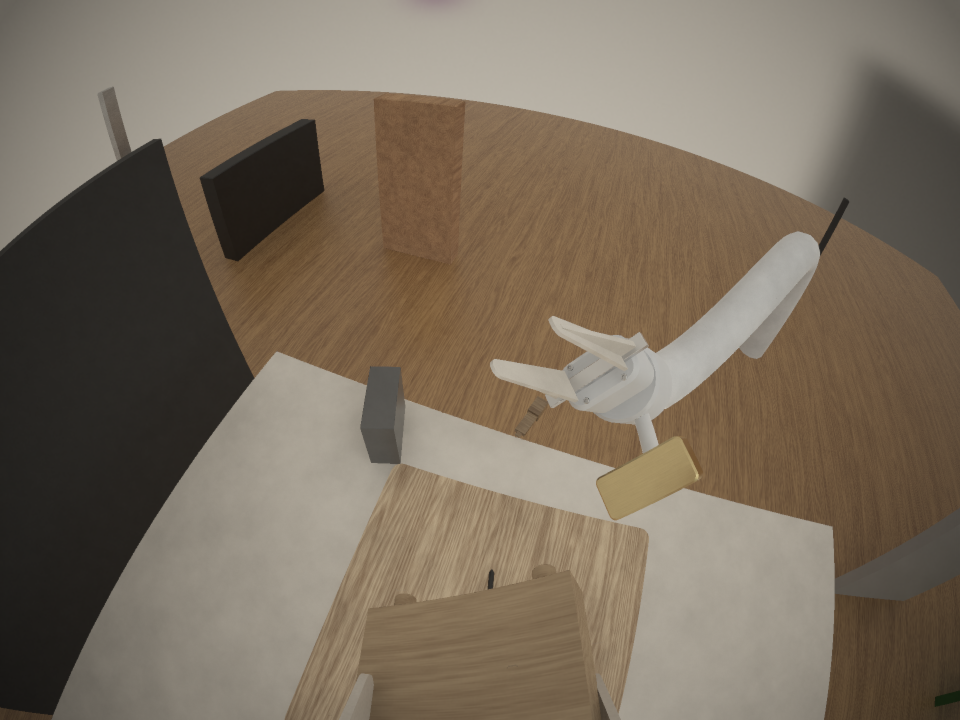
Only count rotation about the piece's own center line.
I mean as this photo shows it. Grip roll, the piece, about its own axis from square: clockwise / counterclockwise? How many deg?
Counterclockwise, 24°
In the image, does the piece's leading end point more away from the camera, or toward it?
Away
